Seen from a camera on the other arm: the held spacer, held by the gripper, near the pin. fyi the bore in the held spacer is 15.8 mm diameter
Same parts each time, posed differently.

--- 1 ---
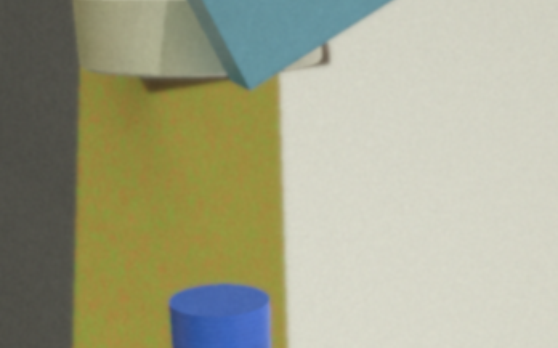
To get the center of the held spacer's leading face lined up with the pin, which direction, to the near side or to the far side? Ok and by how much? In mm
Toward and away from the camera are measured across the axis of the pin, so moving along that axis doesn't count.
2 mm to the near side

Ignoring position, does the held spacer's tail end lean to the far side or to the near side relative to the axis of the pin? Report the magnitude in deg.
0°

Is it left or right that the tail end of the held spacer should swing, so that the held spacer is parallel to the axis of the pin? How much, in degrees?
0°
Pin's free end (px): (219,299)
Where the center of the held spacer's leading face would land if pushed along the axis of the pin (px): (213,295)

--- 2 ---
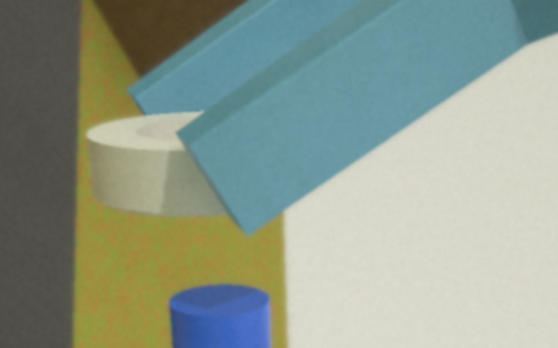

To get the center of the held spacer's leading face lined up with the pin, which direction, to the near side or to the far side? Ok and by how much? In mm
6 mm to the near side

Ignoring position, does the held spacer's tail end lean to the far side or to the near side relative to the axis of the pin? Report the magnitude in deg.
0°

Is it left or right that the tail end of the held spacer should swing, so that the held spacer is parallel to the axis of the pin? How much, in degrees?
0°
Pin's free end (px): (219,299)
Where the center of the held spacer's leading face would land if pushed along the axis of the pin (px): (208,284)

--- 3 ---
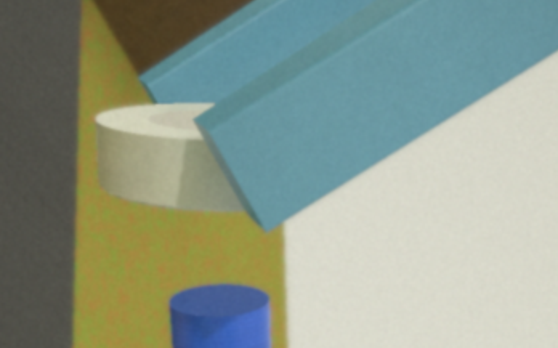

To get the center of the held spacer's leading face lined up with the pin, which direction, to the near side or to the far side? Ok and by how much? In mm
2 mm to the far side

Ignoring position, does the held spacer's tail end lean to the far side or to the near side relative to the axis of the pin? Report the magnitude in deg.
1° to the far side

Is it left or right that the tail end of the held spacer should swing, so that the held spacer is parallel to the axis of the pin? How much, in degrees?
3° left
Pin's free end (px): (219,299)
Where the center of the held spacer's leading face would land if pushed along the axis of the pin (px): (222,303)

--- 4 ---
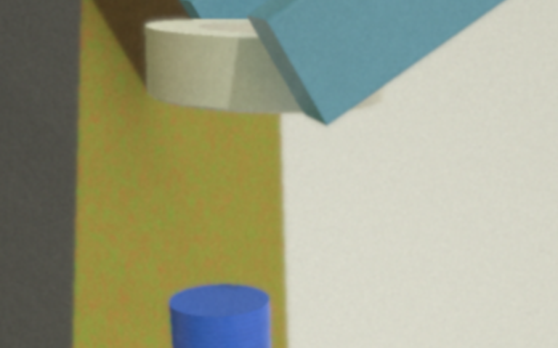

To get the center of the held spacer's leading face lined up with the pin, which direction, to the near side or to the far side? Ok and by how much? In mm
2 mm to the near side

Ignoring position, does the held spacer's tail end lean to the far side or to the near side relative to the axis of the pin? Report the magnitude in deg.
0°

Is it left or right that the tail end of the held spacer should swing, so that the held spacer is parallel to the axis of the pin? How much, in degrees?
3° left
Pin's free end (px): (219,299)
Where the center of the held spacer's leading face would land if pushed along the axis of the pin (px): (270,293)

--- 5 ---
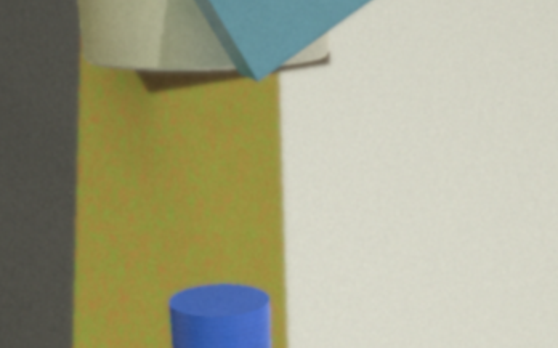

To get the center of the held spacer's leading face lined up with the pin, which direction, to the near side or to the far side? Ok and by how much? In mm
0 mm

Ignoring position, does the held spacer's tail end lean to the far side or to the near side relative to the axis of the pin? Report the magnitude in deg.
0°

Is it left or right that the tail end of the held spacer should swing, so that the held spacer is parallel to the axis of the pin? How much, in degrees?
0°
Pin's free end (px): (219,299)
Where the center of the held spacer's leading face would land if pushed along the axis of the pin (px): (219,299)
